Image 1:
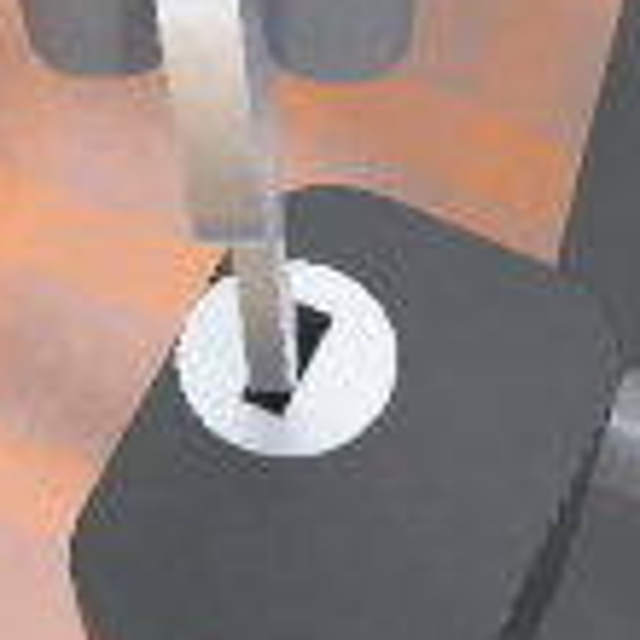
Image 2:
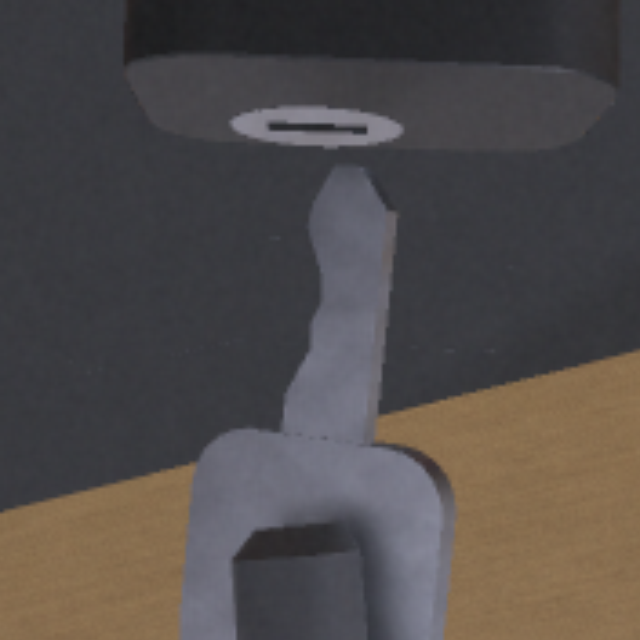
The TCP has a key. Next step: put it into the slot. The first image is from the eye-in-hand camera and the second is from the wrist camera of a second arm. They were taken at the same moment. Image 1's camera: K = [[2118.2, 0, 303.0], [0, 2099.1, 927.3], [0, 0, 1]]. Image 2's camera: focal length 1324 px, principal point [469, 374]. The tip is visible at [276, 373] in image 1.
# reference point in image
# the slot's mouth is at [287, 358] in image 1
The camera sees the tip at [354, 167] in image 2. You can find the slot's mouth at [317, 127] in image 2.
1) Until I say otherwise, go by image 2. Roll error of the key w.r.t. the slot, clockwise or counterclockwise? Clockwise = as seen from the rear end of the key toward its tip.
Counterclockwise
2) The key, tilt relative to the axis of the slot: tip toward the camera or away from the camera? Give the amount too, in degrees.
Toward, 7°
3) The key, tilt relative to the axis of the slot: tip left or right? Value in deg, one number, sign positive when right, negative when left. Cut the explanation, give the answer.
5
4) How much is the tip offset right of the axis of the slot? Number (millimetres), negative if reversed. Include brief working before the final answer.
Tip at [354, 167], slot at [317, 127]
Gap along the axis ≈ 3.0 mm
Pushed straight in, it lands at [354, 126]
Its miss has a component of 37.3 px right
Scale that way ≈ 13.44 px/mm
Offset = 37.3 / 13.44 = 2.8 mm
Answer: 2.8
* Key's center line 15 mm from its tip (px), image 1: [254, 191]
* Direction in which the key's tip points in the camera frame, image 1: [0.06, 0.37, 0.93]
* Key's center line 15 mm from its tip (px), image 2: [334, 367]
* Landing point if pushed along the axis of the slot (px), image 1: [276, 400]
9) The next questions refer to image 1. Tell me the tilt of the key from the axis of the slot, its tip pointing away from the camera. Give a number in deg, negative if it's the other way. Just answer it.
-7
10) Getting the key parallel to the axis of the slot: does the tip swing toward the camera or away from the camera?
Away
